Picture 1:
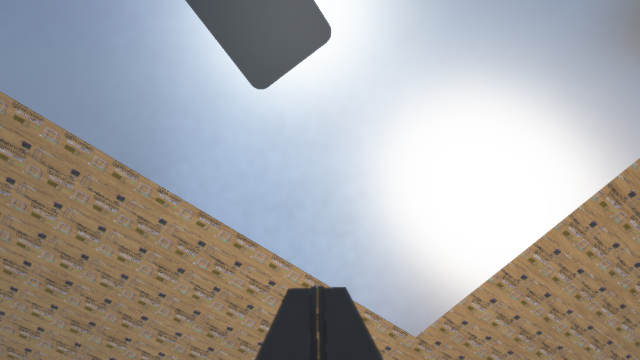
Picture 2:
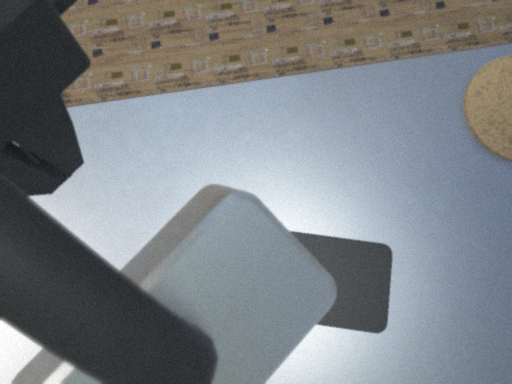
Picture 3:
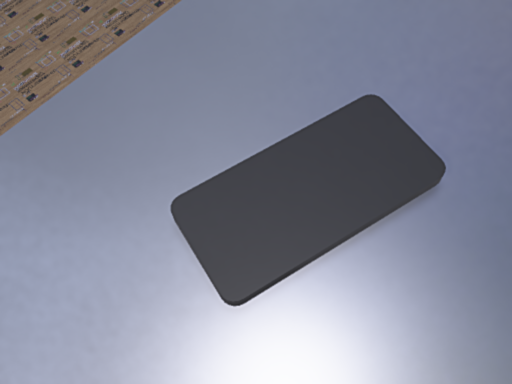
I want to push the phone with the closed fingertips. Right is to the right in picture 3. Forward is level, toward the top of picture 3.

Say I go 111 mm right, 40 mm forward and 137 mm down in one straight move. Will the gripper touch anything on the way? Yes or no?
No
